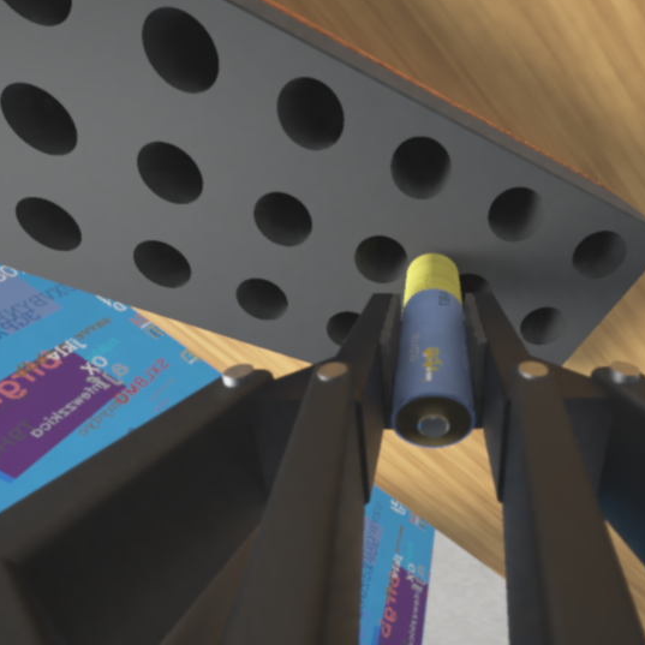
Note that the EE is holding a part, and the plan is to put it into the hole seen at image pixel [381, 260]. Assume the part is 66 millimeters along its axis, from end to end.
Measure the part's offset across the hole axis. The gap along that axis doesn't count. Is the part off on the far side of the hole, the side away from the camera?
Yes

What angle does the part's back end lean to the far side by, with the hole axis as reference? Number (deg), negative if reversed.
0

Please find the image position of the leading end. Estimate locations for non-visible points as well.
(432, 276)

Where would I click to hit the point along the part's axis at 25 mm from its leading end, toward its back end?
(433, 315)

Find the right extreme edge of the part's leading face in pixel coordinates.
(457, 279)

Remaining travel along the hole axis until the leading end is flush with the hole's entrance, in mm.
1.2 mm

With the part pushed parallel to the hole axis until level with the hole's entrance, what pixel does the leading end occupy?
(432, 274)
